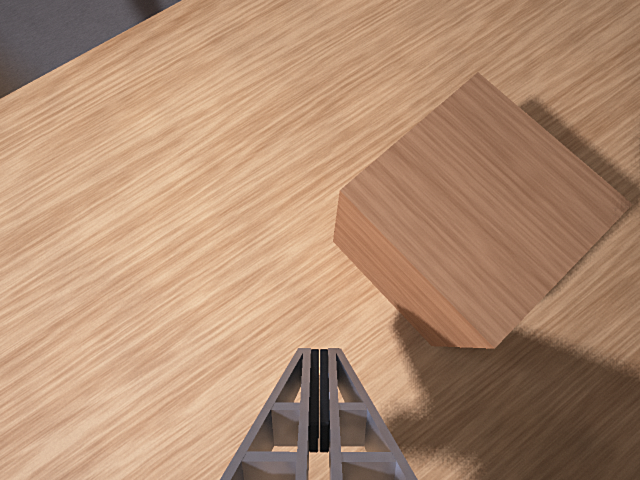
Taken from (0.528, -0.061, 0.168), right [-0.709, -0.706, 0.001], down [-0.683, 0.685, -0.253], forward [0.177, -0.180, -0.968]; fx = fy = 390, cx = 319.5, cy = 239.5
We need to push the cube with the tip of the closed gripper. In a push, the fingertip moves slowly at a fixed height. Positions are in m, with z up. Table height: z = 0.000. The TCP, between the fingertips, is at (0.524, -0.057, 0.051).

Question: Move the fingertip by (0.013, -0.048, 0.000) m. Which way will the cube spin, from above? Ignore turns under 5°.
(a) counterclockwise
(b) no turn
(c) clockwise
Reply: c
